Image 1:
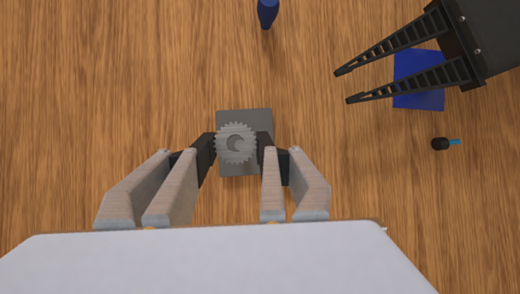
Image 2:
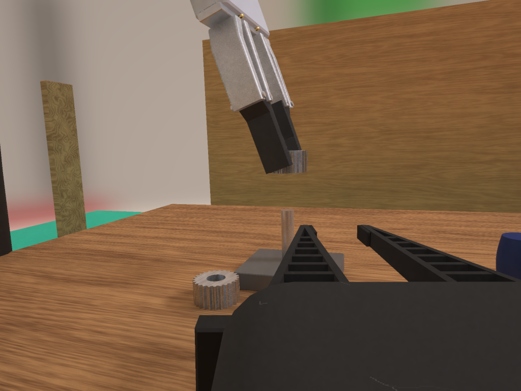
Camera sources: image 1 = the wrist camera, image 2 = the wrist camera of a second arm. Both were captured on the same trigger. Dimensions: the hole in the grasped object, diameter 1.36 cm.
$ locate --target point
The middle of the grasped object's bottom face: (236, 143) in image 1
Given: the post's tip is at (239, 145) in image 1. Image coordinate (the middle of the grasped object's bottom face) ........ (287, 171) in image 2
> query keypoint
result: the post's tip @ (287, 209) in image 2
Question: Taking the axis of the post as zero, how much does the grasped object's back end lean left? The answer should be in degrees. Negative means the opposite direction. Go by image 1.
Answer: 0
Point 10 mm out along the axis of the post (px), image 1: (239, 144)
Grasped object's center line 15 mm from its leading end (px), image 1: (235, 143)
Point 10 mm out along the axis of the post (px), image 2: (286, 197)
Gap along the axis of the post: 0.0311 m
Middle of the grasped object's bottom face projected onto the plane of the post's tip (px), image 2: (287, 209)
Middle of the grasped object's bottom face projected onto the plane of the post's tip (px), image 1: (238, 144)
